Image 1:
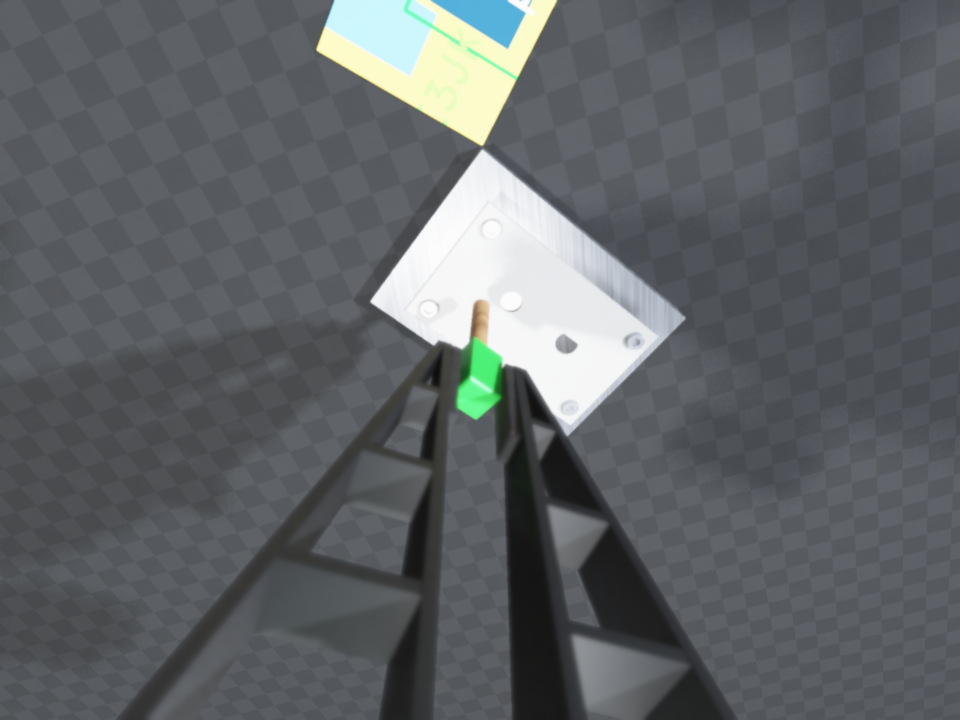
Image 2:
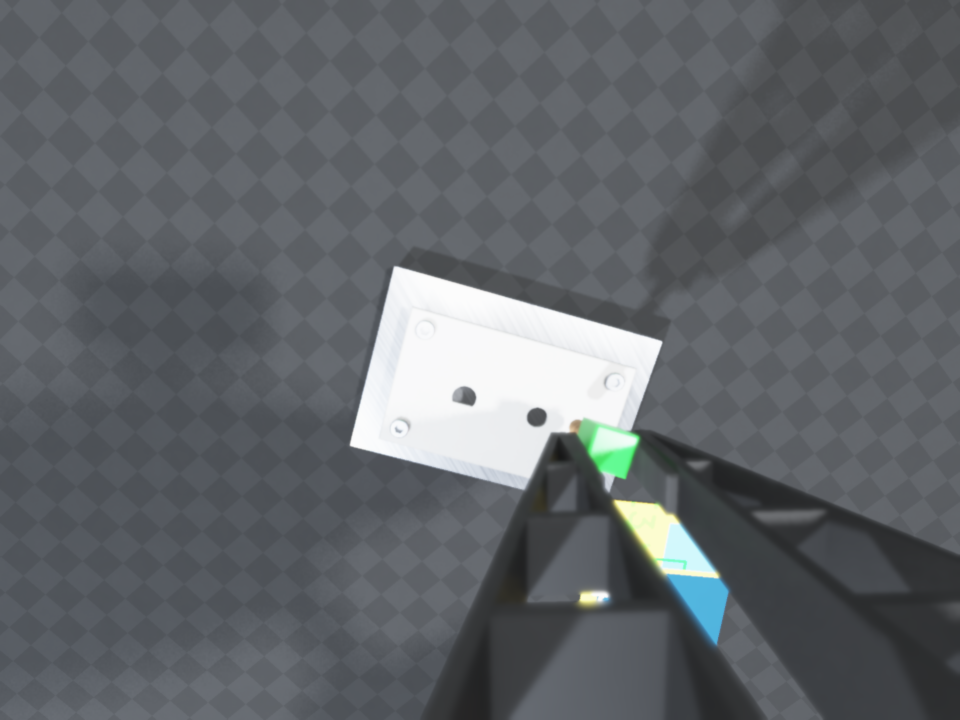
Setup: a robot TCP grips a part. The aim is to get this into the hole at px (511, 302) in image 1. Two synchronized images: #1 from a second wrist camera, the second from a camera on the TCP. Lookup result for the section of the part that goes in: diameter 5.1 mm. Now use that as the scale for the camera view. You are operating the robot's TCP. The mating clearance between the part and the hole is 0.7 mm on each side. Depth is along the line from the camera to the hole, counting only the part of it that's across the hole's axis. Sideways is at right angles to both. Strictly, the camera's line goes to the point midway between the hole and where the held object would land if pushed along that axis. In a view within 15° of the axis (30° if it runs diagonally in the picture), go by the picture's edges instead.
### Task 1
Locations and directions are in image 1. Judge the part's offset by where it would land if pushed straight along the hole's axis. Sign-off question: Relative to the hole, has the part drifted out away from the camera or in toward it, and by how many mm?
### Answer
In toward the camera, 4.5 mm

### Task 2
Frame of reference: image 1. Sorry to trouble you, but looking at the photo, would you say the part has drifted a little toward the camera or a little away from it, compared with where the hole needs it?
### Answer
toward

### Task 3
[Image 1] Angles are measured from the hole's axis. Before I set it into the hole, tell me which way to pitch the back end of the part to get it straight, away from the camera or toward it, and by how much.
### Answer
Toward the camera by 10°

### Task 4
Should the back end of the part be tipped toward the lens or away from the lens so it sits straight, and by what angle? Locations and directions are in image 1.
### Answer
Toward the lens, 10°

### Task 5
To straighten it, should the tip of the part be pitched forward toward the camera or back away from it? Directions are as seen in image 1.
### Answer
The tip should be pitched back away from the camera.

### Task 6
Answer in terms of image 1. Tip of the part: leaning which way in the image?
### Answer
Right

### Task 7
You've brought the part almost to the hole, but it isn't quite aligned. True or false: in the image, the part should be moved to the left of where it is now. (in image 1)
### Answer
False

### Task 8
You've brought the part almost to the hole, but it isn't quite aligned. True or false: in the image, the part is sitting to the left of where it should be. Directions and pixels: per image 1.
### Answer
True
